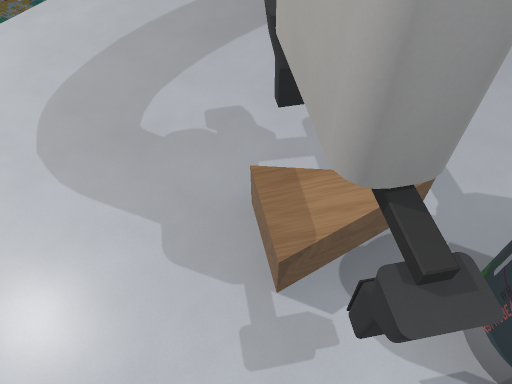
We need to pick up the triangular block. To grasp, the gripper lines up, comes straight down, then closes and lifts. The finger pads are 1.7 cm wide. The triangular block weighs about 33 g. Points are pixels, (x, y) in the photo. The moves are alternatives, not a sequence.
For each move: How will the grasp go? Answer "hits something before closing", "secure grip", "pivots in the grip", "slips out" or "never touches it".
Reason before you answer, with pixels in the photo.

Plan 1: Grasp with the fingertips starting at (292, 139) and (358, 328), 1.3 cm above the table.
Way in: clear.
The fingers overlap it by 1.5 cm from their tips.
Width at the pads: 3.8 cm
Once gripped, the pads press on it about 20° from head-on.
Weight: about 33 g
Center of mass: (319, 216), 0.1 cm horizontally from the middle of where it's gripped
The pads can hold that.
Answer: secure grip

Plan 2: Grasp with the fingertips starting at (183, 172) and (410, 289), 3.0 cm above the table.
Way in: clear.
Between the pads: nothing. They close 0.3 cm short of it.
Answer: never touches it

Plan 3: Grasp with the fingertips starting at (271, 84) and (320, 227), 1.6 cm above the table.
Way in: a finger hits the triangular block at (343, 211).
Answer: hits something before closing
